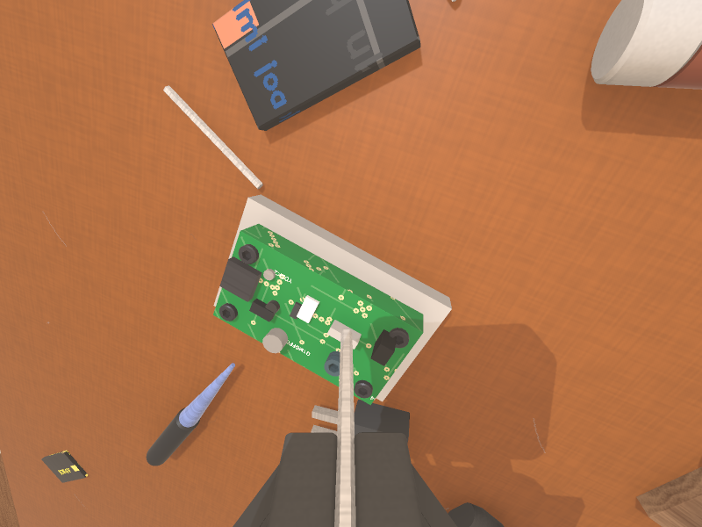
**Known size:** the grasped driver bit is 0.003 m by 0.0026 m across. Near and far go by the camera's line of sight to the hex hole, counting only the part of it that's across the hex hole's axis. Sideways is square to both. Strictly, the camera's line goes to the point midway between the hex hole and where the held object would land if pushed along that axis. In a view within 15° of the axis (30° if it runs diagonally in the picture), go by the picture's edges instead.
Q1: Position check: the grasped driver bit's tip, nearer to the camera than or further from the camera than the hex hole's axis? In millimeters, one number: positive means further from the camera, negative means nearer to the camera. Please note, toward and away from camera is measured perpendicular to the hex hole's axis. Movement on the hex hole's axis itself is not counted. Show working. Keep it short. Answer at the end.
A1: Tip at x=346, y=332, hex hole at x=333, y=368
Gap along the axis ≈ 9.8 mm
Pushed straight in, it lands at x=354, y=315
Its miss has a component of 56.8 px nearer to the camera
Scale that way ≈ 2.62 px/mm
Offset = 56.8 / 2.62 = 21.7 mm
Answer: -21.7
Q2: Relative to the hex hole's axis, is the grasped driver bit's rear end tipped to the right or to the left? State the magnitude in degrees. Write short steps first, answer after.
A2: Tip at x=346, y=332
30 mm back along its center line: x=345, y=436
If it were straight, that would be at x=305, y=426
The difference has a component of 41.3 px to the right
At about 5.82 px/mm, that's 41.3 / 5.82 = 7.1 mm
Its rear end leans asin(7.1 / 30) = 14° that way, so its tip points to the left
Answer: right, 14°
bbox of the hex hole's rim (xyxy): [328, 363, 338, 372]
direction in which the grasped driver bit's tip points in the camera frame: [-0.01, -0.38, 0.93]
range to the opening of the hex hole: 10.2 cm
